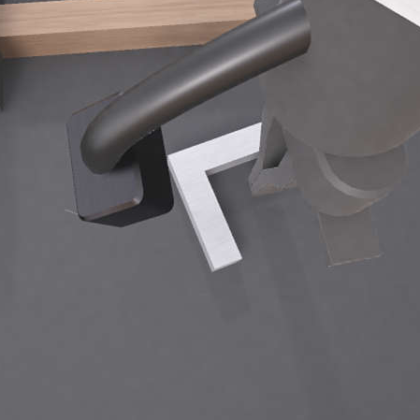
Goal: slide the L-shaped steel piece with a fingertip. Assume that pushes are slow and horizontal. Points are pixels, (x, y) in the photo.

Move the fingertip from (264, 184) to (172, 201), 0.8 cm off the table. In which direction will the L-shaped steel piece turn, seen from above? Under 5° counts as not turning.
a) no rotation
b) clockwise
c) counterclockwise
b

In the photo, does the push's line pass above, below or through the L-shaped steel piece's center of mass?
Below it

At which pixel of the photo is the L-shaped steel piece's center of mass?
(232, 172)

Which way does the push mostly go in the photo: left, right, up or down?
left
